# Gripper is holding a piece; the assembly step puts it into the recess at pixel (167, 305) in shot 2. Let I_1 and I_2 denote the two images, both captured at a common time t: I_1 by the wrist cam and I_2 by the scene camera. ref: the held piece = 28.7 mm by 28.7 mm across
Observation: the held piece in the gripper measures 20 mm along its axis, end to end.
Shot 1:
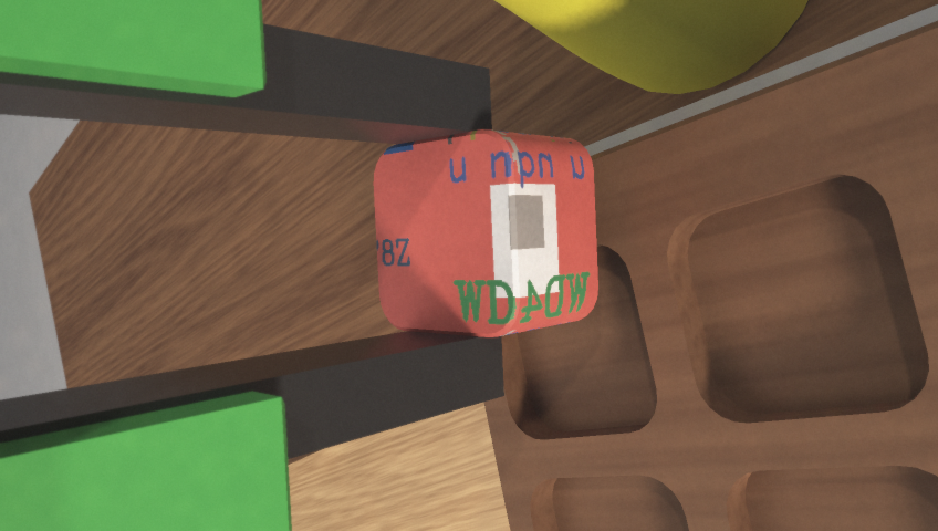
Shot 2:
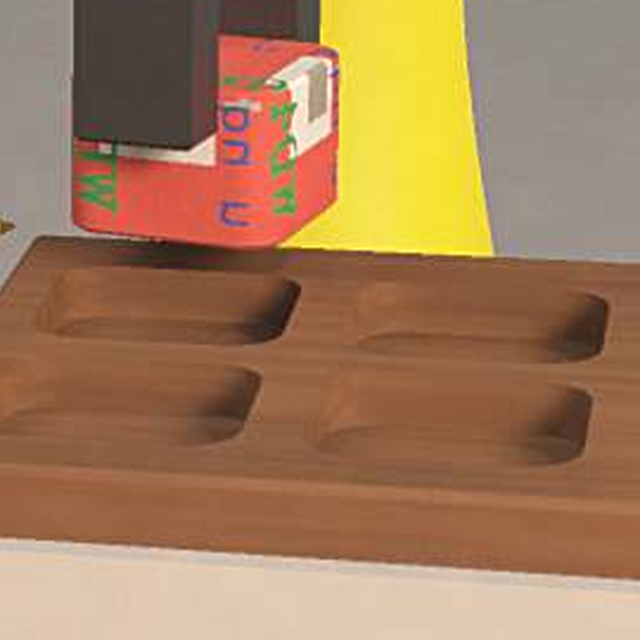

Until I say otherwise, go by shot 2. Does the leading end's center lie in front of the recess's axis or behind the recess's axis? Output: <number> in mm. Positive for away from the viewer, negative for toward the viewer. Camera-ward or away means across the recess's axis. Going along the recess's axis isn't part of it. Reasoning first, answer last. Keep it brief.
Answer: Shot 2: leading end at (204, 213), recess at (167, 305)
Shot 1: leading end at (524, 232), recess at (564, 345)
Let g be the gap along the axis, d the offset away from shot 2's camera, and s the offset to the right in shot 2
s ≈ 4.5 mm
In shot 2 it looks 11.7 mm out along the axis: 0.96 g + 0.29 d = 11.7
In shot 1 it looks -19.5 mm across the axis (down is positive): -0.99 d - 0.1 s = -19.5
Solving: g = 6.4 mm, d = 19.2 mm
Answer: 19.2
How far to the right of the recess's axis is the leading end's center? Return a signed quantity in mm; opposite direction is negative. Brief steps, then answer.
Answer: Leading end at (204, 213), recess at (167, 305)
Gap along the axis ≈ 6.4 mm
Pushed straight in, it lands at (204, 261)
Its miss has a component of 36.3 px to the right
Scale that way ≈ 8.01 px/mm
Offset = 36.3 / 8.01 = 4.5 mm
Answer: 4.5
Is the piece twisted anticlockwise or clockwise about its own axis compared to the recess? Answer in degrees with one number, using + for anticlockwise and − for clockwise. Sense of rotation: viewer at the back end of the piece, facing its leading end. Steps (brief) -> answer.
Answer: Across its leading end, its midline runs from (104, 202) to (307, 224)
Matched to the recess, that would run from (97, 208) to (313, 218)
So it's rolled about 12° clockwise
Answer: -12
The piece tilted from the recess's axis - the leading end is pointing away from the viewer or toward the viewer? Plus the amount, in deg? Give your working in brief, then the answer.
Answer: If it were straight, the piece would be seen about 74° from end-on
It's seen about 74° from end-on
Its back end leans 74 - 74 = 0°
Answer: 0 degrees
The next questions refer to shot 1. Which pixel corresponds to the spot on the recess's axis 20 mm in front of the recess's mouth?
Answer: (486, 364)
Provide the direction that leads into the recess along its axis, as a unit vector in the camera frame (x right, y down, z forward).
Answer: [0.68, -0.06, 0.73]
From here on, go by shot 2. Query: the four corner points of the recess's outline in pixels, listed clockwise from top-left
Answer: (65, 264), (308, 276), (277, 348), (21, 334)
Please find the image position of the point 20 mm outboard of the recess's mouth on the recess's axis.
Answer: (168, 148)
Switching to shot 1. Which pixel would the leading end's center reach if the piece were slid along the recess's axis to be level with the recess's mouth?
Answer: (547, 231)
